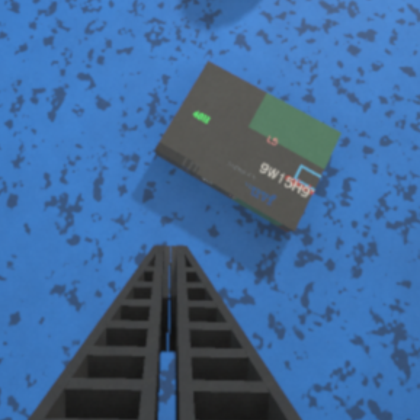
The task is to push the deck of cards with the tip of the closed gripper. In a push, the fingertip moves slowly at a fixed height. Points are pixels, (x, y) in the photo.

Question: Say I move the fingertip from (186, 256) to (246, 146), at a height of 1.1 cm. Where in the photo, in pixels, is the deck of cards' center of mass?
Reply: (246, 144)

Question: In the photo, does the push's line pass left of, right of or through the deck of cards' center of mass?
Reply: Through it

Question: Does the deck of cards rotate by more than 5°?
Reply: No.
